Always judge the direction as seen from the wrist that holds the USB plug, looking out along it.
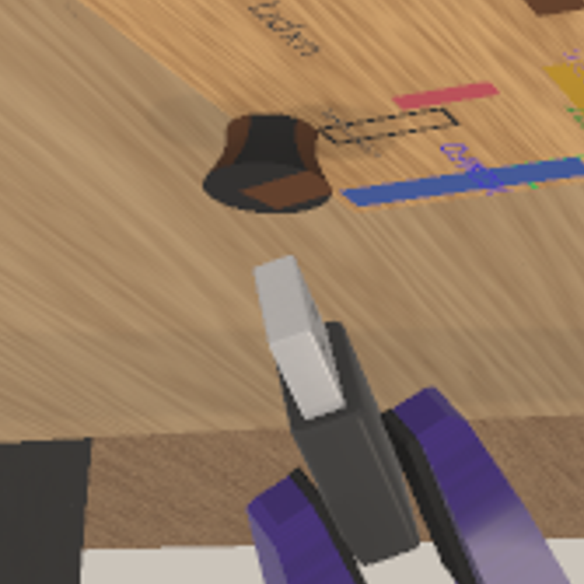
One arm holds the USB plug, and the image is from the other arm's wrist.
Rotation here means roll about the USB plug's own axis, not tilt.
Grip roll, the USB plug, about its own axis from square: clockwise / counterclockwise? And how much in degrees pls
19 degrees counterclockwise
